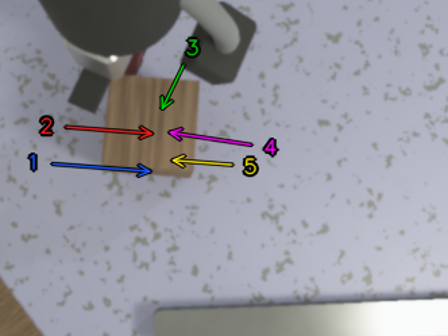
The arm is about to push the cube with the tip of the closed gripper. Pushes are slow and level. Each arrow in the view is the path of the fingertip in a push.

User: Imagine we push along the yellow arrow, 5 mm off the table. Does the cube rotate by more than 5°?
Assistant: Yes
